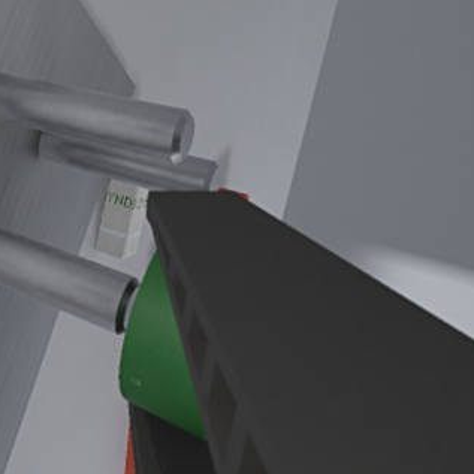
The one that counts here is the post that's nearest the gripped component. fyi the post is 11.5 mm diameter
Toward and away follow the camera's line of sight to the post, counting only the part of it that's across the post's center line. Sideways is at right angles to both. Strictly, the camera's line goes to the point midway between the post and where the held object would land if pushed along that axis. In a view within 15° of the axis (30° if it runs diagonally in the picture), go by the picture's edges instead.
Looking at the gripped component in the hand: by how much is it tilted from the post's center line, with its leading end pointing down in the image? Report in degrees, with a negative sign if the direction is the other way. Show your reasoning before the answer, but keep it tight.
Leading end at (155, 309)
10 mm back along its center line: (211, 332)
If it were straight, that would be at (211, 331)
The difference has a component of 1.3 px down in the image
At about 5.89 px/mm, that's 1.3 / 5.89 = 0.2 mm
Its rear end leans asin(0.2 / 10) = 1° that way, so its leading end points up in the image
Final answer: -1

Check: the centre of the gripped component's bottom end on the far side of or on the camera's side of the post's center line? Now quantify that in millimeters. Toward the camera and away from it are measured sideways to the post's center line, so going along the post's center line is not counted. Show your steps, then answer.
Leading end at (155, 309), post at (133, 308)
Gap along the axis ≈ 4.8 mm
Pushed straight on, it lands at (130, 299)
Its miss has a component of 6.0 px towards the camera
Scale that way ≈ 1.5 px/mm
Offset = 6.0 / 1.5 = 4.0 mm
Final answer: 4.0 mm to the camera's side
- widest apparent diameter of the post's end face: 47 px
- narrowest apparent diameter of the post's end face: 13 px
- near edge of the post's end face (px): (127, 306)
